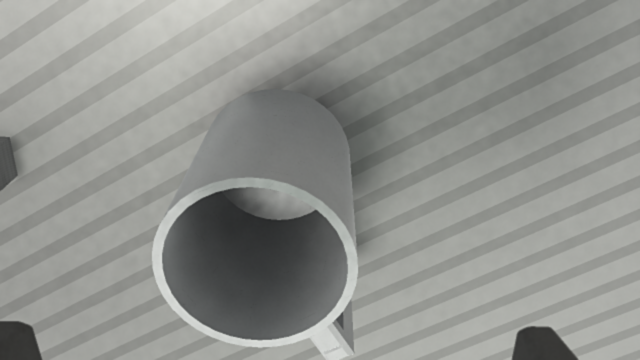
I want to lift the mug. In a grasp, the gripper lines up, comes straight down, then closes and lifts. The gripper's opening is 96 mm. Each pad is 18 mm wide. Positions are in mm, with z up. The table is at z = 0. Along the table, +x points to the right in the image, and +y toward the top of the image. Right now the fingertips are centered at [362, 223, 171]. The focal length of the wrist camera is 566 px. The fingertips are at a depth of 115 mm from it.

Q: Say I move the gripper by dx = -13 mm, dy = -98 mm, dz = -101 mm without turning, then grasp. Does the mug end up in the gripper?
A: No.

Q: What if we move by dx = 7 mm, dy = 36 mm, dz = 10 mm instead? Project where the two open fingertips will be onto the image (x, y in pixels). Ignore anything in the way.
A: [1, 223] and [609, 227]

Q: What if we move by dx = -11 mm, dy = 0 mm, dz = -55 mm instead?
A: [87, 213] and [419, 215]

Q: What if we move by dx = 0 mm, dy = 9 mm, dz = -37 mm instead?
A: [99, 219] and [475, 222]

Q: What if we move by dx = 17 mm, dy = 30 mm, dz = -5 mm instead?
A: [106, 211] and [620, 215]
